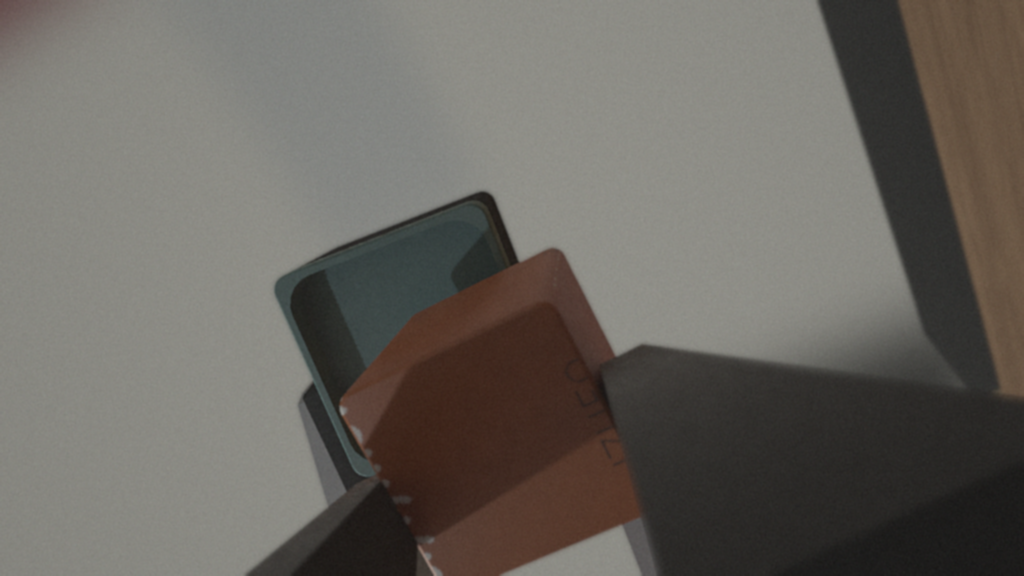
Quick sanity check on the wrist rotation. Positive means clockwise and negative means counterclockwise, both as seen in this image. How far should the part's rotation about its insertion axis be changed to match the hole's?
6.0°
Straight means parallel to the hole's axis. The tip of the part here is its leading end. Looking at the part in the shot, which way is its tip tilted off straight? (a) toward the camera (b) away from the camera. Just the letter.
a
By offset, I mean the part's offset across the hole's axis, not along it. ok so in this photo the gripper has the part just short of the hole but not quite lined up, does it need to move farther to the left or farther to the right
farther to the left
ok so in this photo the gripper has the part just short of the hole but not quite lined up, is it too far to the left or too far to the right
too far to the right
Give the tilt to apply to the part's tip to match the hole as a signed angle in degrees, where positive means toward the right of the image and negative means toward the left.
-3.5°
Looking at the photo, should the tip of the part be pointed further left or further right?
It should be pointed further left.
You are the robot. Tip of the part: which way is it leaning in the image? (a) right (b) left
a
